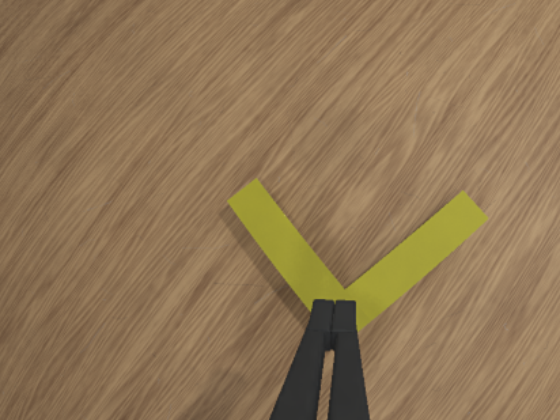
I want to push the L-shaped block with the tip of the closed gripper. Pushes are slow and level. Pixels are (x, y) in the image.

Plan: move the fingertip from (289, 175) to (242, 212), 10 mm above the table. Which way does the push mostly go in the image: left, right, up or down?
left

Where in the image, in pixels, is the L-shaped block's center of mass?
(351, 259)

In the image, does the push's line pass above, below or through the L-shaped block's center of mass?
Above it

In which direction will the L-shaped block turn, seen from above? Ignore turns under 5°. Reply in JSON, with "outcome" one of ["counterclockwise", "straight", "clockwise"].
{"outcome": "counterclockwise"}
